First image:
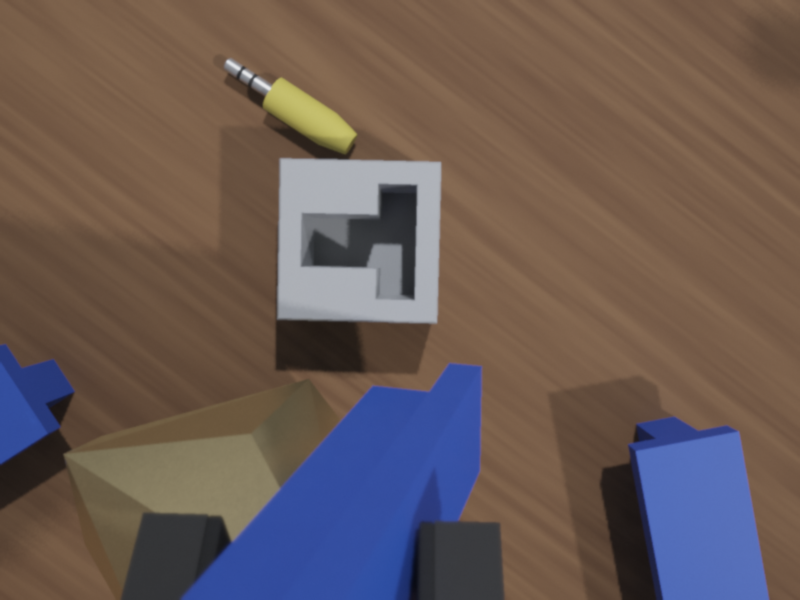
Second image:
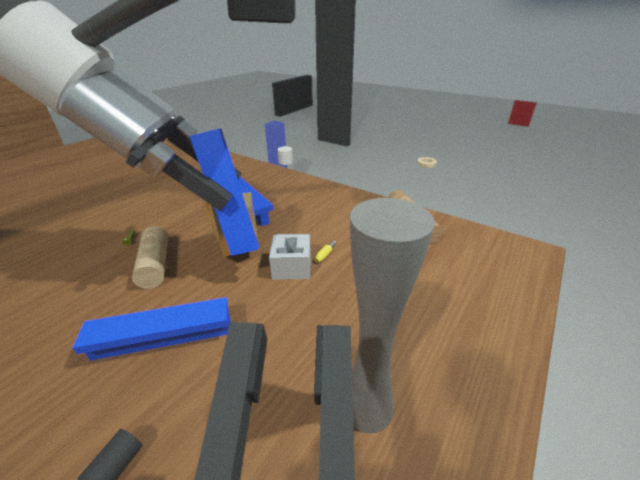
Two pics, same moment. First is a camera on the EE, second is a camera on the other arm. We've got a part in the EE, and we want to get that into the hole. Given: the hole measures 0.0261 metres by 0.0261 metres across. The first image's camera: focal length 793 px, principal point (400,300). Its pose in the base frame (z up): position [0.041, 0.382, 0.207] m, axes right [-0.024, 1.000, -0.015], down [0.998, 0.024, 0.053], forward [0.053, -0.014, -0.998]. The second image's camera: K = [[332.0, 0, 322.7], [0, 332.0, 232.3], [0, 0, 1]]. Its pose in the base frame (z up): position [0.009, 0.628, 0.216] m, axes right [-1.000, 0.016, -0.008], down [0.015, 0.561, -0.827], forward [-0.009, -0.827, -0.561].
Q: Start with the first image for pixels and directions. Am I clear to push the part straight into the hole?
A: Not yet. Swing the part's back end 16° to the right and 12° toward the top of the picture, pivoting on its tip. Shift the part 15 mm to the left and 37 mm toward the top of the picture. Then push it straight in.
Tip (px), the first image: (426,413)
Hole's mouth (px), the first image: (358,241)
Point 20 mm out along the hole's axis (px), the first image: (351,239)
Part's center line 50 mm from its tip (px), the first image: (342,538)
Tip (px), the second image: (247,247)
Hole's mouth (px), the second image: (290,245)
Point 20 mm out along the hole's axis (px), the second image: (289,227)
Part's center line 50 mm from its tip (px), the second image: (230,194)
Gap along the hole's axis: 9 mm
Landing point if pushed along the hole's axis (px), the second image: (249,255)
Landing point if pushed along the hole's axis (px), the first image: (425,405)
